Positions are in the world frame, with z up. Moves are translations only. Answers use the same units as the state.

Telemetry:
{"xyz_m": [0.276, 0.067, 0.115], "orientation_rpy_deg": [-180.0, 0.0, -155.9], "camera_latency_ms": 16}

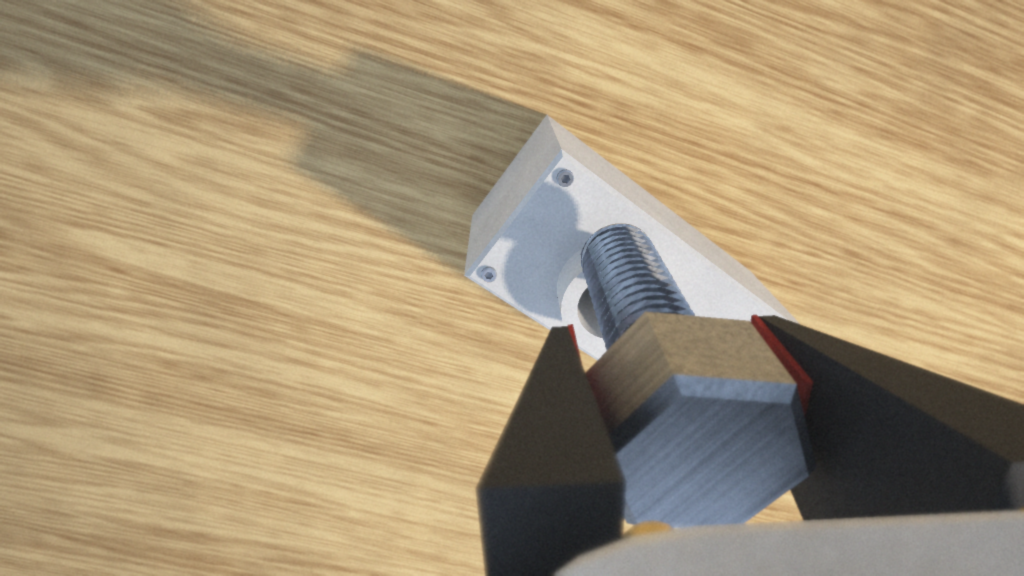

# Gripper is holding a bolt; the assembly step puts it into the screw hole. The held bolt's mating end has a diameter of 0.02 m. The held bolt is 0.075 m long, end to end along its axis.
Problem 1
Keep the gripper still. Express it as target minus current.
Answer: [0.000, 0.000, 0.000]

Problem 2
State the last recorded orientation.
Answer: [-180.0, 0.0, -155.9]

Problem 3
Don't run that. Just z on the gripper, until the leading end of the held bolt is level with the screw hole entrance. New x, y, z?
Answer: [0.276, 0.067, 0.114]
